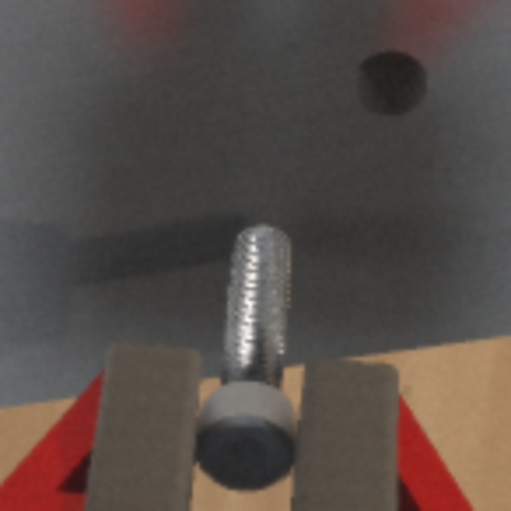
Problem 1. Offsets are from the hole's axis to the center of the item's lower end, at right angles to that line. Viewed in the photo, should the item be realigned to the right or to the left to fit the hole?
Right
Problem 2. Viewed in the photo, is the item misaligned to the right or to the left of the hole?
Left
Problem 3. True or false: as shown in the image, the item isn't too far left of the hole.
False
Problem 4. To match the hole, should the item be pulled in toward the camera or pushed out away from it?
Pulled in
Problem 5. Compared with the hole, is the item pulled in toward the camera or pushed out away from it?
Pushed out
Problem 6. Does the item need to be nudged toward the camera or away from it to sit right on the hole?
Toward it
